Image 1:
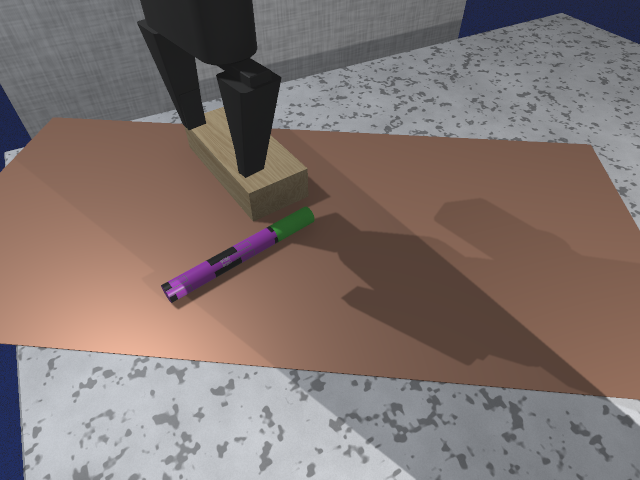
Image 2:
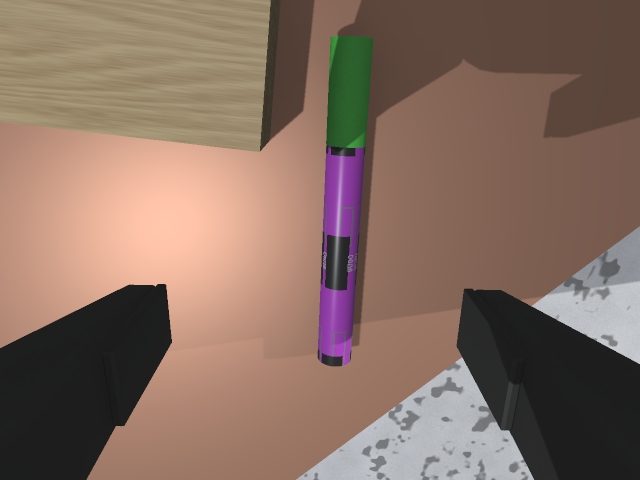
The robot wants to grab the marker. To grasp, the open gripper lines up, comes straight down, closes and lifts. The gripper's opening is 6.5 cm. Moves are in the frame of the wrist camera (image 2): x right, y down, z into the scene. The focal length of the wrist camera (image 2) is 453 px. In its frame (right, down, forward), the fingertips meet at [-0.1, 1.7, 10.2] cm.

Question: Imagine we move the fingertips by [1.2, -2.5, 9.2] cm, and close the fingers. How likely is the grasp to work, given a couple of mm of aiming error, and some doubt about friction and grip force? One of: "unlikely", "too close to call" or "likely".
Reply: too close to call
